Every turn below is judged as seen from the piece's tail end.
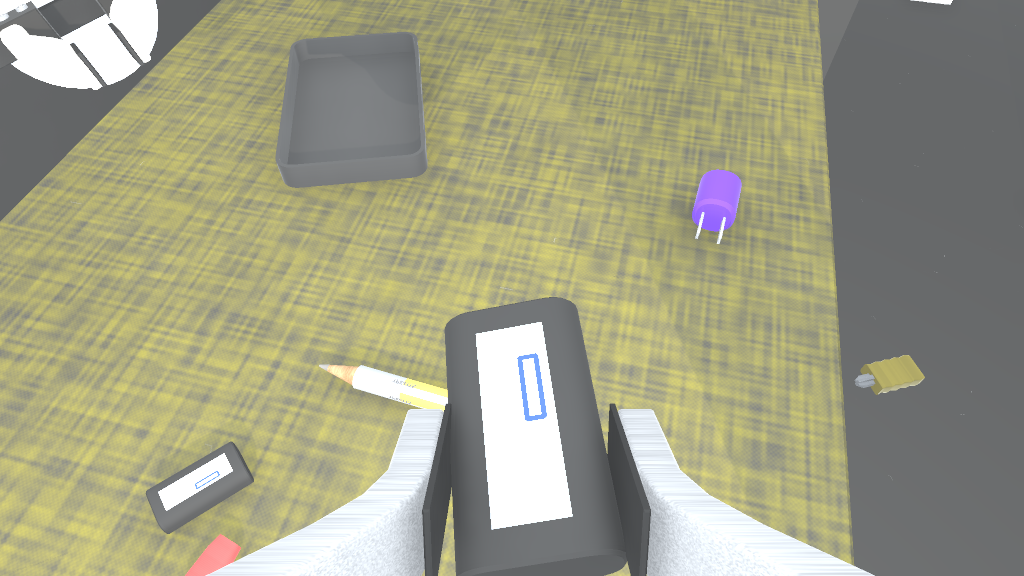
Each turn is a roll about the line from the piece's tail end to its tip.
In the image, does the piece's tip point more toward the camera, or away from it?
away
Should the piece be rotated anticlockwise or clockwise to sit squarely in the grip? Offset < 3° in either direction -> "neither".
clockwise
